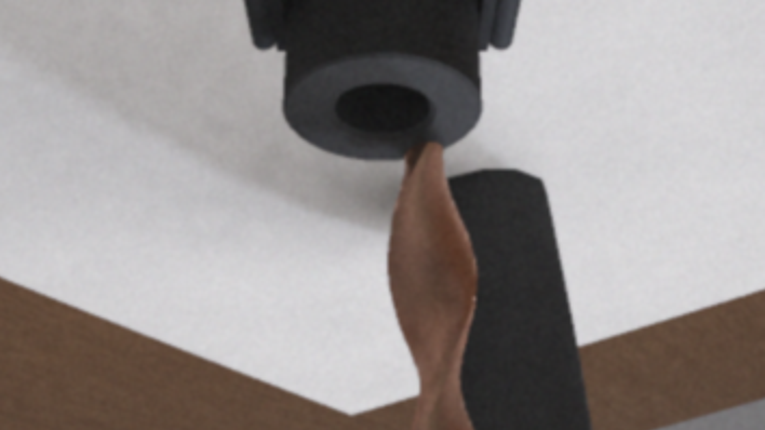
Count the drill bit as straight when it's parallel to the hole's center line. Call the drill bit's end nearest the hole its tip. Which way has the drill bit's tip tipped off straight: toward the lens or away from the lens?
Toward the lens, by 12°.
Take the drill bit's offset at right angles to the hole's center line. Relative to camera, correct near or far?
Near
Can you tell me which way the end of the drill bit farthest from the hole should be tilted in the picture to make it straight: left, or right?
Left
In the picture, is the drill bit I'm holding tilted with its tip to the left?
Yes
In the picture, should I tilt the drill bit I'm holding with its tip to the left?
No
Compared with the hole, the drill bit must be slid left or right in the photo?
Left
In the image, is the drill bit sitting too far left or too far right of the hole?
Right
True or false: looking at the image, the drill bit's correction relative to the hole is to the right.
False
